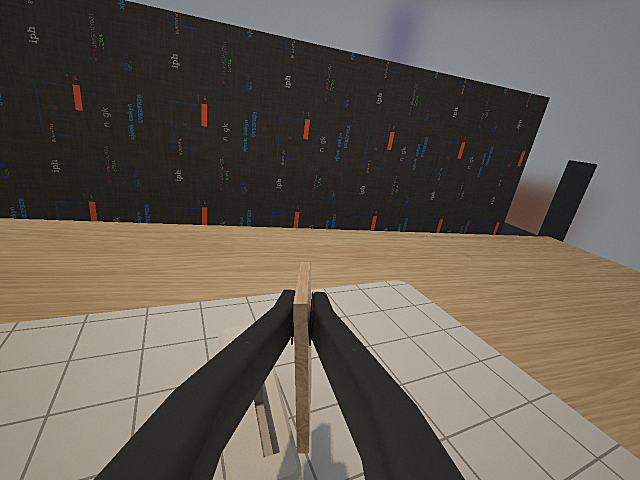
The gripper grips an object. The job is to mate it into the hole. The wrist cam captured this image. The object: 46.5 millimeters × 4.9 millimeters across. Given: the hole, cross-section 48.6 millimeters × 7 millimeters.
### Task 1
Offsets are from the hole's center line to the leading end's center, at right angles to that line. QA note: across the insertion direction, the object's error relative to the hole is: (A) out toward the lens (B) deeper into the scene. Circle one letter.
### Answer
A
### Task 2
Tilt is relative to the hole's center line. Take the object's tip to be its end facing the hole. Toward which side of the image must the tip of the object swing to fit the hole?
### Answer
Left
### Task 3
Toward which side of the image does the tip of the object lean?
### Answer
Right
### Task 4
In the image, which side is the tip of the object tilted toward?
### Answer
Right
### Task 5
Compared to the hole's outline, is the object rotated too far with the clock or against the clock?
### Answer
with
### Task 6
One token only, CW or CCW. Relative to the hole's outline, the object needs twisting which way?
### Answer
CCW
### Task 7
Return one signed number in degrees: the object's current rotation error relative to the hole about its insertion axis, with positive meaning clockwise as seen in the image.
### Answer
19
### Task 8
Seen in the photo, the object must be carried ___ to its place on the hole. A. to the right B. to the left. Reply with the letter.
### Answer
B
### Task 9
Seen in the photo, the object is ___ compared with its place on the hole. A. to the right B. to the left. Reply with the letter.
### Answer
A
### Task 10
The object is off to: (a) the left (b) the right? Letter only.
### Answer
b
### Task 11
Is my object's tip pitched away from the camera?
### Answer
No.
